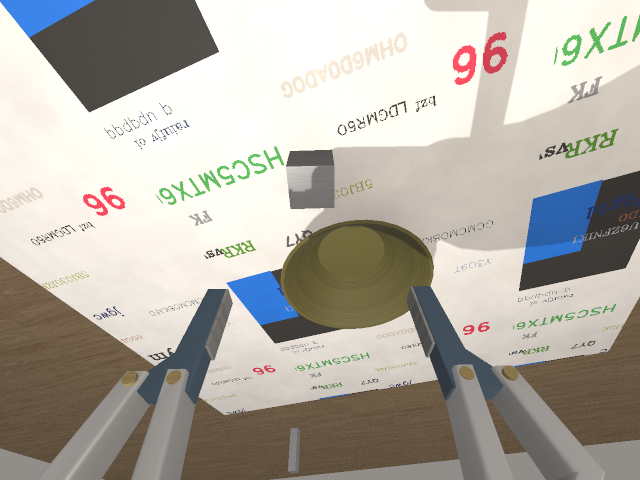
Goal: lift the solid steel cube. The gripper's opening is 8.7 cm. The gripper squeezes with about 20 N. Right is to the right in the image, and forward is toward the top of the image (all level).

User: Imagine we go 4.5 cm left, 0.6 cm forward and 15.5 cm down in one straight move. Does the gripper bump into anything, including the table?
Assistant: Yes.
